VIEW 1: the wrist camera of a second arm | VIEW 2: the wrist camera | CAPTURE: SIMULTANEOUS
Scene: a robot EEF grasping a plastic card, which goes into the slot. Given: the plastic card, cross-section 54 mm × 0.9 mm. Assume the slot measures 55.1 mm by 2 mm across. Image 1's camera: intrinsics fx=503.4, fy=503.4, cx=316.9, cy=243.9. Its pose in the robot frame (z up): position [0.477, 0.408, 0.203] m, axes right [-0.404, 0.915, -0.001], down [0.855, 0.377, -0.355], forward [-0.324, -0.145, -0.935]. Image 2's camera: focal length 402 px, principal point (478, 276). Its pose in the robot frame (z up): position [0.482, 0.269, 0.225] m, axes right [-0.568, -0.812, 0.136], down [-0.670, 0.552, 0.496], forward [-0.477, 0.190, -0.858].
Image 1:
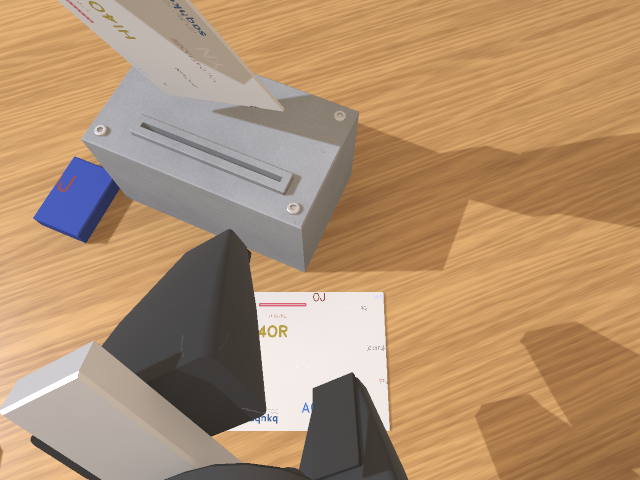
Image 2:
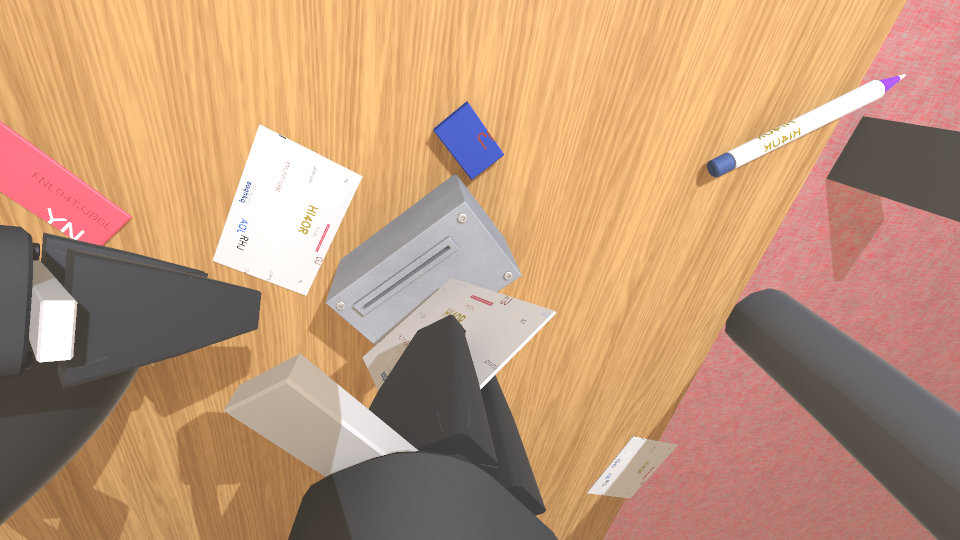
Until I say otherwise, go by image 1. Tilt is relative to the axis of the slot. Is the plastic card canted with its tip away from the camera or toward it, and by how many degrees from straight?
Tip toward the camera, 13°
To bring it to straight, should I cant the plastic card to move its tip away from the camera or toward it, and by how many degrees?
Tip away from the camera, 13°
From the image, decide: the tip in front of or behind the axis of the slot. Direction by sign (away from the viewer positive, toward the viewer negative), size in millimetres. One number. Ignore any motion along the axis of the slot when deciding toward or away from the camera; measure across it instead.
3.2
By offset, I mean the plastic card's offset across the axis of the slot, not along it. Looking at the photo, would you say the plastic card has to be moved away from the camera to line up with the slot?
No
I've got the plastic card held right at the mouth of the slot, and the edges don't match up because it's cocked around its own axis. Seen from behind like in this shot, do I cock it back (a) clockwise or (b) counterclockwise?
b
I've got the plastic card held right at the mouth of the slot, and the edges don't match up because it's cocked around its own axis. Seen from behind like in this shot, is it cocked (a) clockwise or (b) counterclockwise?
a
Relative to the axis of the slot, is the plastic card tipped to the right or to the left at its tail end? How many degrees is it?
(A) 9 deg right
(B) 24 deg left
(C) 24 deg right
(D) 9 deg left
B
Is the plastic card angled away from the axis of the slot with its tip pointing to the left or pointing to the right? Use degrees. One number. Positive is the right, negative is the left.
24
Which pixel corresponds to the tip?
(220, 101)
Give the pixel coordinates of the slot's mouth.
(209, 151)
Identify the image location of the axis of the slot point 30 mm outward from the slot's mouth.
(189, 97)
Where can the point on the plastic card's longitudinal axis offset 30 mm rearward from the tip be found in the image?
(150, 34)
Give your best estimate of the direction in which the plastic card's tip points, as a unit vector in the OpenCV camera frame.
[0.46, 0.37, 0.81]
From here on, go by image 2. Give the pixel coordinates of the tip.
(409, 316)
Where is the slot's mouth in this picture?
(404, 278)
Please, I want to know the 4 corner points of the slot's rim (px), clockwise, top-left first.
(361, 306), (447, 245), (450, 248), (364, 309)
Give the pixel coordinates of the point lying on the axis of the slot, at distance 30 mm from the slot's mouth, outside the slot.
(403, 313)
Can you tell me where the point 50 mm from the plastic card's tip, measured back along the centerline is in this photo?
(444, 345)
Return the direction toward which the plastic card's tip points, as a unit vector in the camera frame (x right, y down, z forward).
[-0.40, -0.11, 0.91]
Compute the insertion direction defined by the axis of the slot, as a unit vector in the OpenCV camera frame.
[-0.14, -0.50, 0.86]
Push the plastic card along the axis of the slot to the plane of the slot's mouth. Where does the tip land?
(409, 293)
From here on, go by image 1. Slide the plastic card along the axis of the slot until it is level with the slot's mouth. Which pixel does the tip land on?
(230, 136)
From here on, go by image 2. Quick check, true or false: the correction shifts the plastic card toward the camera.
True
